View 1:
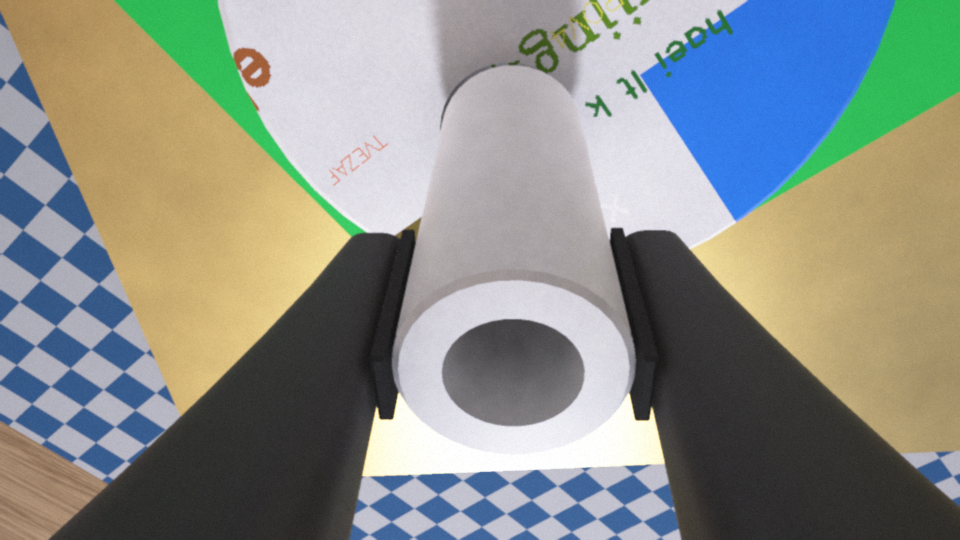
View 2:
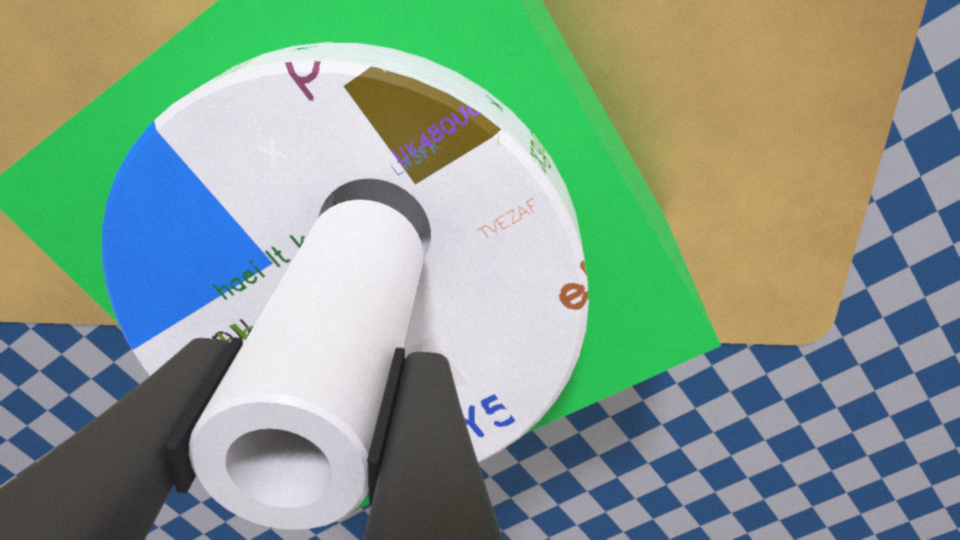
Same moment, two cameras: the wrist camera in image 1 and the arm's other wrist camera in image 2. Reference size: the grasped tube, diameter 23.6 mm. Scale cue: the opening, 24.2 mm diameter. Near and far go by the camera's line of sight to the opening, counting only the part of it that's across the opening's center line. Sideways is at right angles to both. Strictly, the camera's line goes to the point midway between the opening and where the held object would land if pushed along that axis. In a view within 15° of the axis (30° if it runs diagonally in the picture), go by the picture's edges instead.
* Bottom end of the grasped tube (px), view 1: [511, 134]
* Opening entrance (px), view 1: [507, 130]
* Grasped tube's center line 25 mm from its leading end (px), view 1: [511, 203]
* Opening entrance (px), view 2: [374, 232]
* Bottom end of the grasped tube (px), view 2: [365, 253]
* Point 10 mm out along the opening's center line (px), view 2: [364, 253]
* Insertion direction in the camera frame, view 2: [0.06, -0.48, 0.88]
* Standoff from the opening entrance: 6 mm
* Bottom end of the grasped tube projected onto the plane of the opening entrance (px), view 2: [371, 239]
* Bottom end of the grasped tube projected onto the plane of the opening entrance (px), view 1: [510, 120]
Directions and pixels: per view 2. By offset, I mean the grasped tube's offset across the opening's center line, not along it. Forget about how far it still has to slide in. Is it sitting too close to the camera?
No
